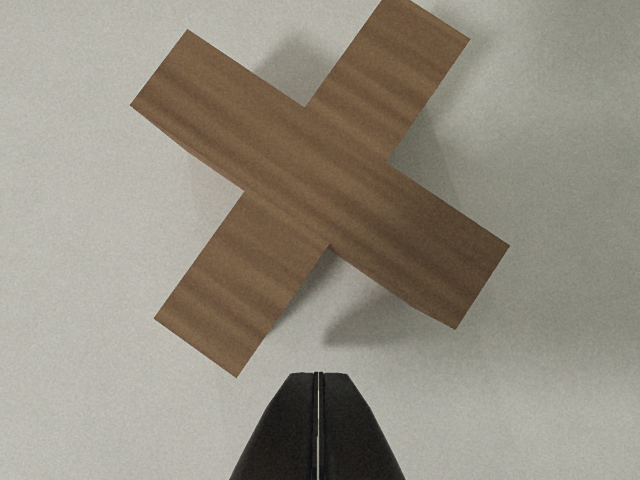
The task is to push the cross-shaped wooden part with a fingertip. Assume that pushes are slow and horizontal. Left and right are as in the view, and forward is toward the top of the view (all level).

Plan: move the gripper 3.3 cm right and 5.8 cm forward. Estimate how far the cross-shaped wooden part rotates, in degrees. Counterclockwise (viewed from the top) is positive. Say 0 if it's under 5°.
38

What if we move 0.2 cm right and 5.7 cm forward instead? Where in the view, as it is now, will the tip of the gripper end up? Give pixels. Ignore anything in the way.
[325, 180]

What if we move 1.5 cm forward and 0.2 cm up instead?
[318, 324]

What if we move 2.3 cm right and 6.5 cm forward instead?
[395, 153]
